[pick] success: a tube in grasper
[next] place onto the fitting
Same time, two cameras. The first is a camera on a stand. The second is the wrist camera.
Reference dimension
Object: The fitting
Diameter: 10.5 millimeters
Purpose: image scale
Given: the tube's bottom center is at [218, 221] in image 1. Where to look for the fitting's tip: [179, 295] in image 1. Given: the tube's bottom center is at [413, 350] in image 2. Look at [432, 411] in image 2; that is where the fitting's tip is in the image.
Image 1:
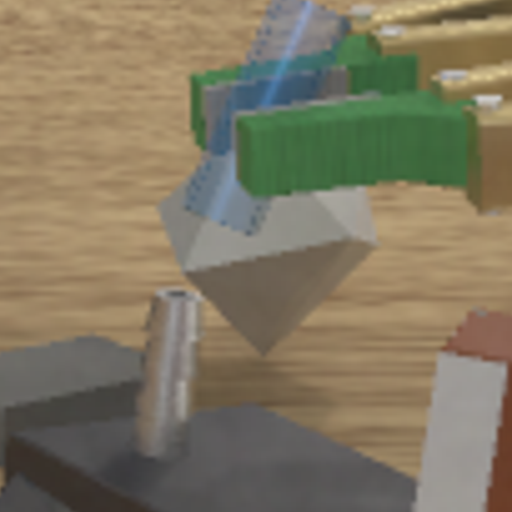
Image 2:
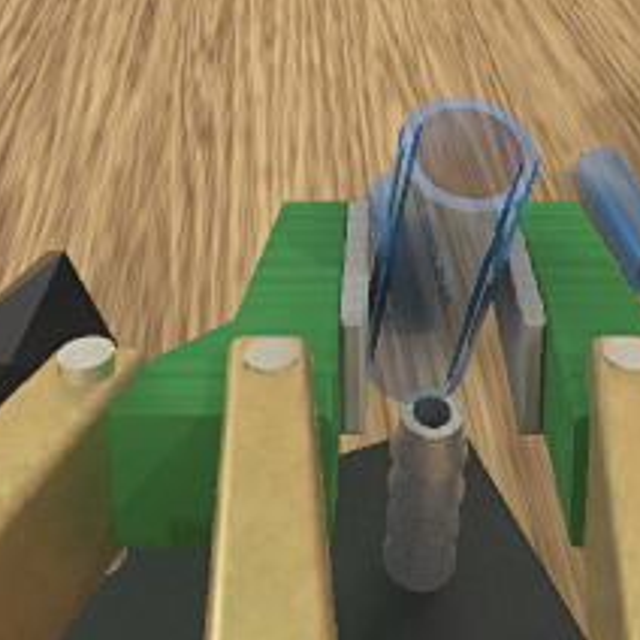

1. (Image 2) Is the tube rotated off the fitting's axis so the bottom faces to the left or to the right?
left

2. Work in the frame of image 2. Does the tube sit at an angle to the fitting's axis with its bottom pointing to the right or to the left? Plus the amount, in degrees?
left, 5.8°

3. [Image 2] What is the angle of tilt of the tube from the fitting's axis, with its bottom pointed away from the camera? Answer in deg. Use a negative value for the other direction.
18.1

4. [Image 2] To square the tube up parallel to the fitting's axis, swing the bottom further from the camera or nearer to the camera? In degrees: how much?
nearer, 18.1°

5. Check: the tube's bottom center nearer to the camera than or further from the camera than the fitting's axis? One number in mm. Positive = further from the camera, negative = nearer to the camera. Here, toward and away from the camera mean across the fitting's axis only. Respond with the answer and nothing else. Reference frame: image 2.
-4
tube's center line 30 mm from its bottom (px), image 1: [290, 58]
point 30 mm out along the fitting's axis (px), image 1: [201, 125]
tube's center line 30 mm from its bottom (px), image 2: [452, 210]
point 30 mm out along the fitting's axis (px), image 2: [448, 227]
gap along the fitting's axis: 14 mm
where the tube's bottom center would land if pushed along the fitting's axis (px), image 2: [407, 436]
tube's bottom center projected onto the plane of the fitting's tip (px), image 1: [207, 302]

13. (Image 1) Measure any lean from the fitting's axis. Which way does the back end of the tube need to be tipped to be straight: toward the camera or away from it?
The back end needs to be tipped toward the camera.

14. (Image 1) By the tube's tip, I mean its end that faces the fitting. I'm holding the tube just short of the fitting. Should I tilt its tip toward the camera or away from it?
Away from the camera.
